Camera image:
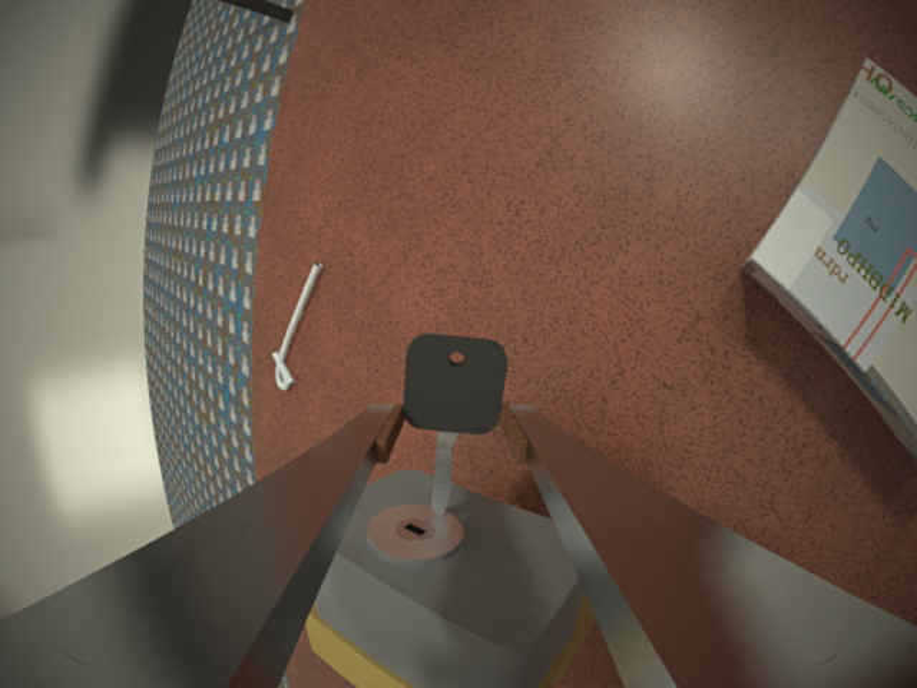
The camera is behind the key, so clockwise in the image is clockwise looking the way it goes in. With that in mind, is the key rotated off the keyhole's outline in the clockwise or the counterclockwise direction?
It's rotated off in the counterclockwise direction.
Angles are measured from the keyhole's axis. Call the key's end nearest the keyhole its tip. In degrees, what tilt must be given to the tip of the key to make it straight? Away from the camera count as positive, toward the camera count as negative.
-7°
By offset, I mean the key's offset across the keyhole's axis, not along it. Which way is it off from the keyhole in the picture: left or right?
Right
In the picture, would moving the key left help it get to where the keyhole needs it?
Yes
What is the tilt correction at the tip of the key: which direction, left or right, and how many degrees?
Right, 3°
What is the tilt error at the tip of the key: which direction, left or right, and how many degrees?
Left, 3°
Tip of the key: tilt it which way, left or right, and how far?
3° to the right
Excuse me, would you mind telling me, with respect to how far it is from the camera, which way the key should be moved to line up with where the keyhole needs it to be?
Nearer the camera
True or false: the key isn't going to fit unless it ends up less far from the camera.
True
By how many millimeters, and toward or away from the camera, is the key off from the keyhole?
9.1 mm away from the camera.
